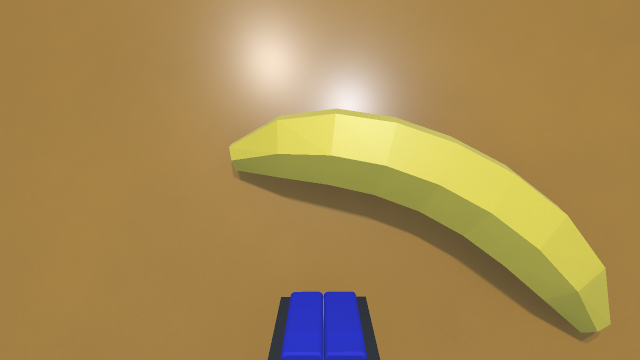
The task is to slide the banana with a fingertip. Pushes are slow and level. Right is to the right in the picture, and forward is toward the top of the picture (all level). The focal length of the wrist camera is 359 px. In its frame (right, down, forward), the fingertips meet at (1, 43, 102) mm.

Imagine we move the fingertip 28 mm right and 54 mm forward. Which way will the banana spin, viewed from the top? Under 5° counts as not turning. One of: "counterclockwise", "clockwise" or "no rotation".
clockwise

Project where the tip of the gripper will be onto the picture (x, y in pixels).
(411, 151)

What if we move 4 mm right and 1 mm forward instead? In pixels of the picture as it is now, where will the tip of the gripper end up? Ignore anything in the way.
(336, 328)

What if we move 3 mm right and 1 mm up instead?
(335, 333)

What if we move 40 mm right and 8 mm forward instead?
(460, 302)
